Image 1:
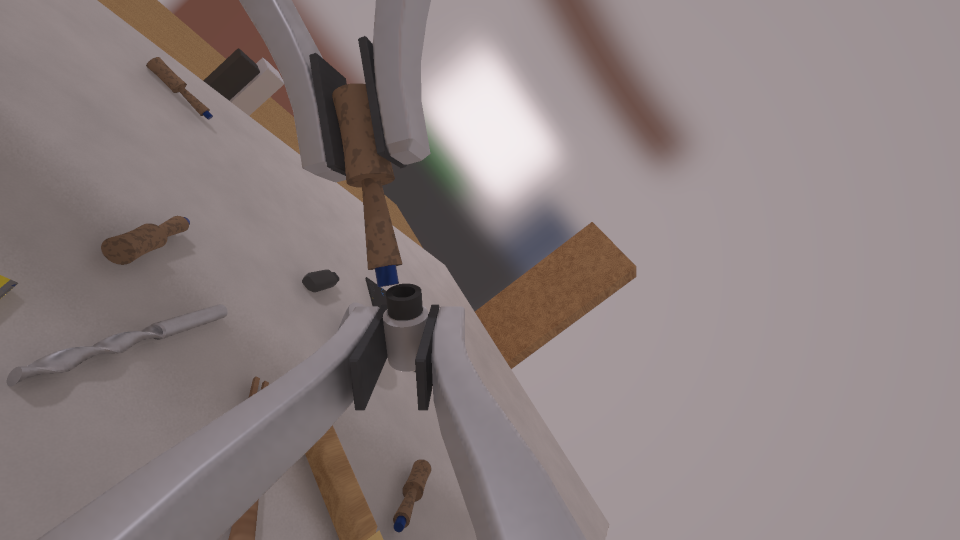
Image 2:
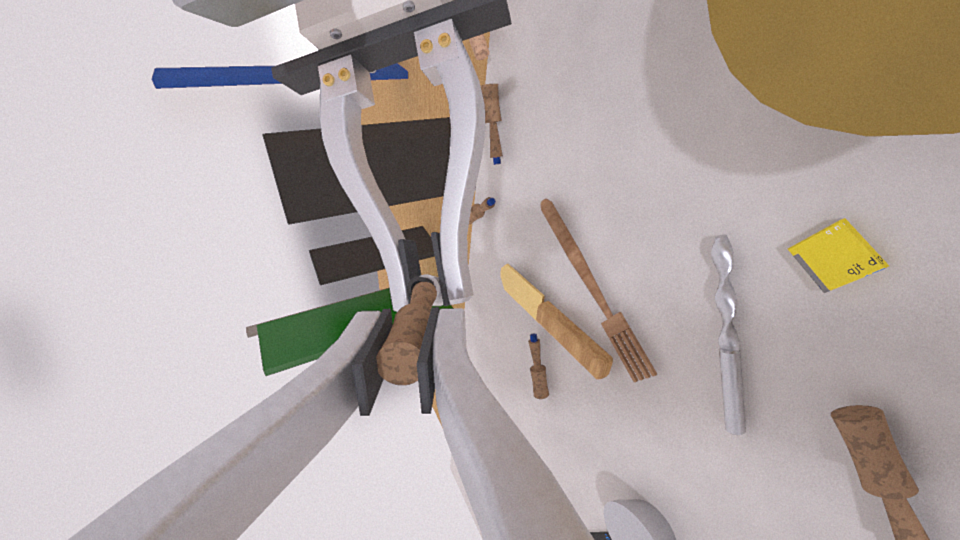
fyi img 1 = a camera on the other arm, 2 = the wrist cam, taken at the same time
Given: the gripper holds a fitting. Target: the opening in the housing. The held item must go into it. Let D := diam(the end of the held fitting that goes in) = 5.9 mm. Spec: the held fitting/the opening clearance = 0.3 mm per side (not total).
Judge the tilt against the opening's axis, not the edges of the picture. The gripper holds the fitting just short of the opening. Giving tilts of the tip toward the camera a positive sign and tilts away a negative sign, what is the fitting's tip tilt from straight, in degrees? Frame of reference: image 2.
-20°
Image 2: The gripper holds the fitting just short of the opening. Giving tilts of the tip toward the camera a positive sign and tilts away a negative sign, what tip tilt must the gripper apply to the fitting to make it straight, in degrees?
+20°
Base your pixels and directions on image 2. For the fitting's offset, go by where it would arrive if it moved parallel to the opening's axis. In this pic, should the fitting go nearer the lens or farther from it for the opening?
Farther
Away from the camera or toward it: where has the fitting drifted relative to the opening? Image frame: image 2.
Toward it
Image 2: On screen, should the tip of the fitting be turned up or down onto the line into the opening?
down
